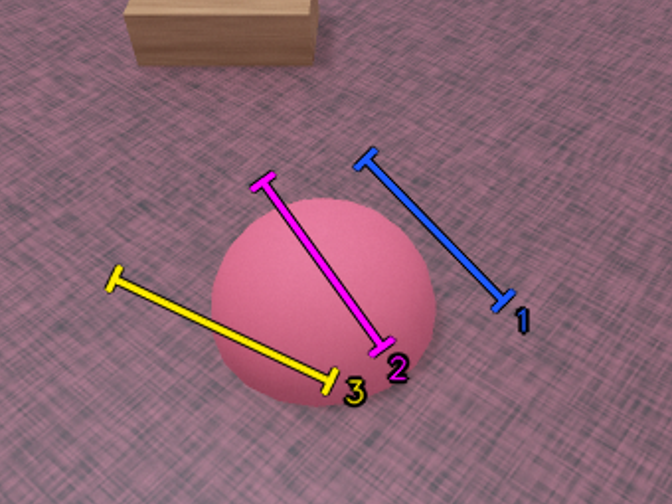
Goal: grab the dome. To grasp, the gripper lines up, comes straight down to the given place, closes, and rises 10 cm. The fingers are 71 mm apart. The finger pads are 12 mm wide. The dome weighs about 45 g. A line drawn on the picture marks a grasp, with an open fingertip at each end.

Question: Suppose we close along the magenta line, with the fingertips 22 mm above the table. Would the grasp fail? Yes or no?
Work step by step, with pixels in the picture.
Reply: Open fingertips: (262, 181) and (382, 346)
Way in: clear.
The fingers overlap it by 11 mm from their tips.
They meet a corner or a slope.
That's too steep for friction to hold.
Answer: Yes
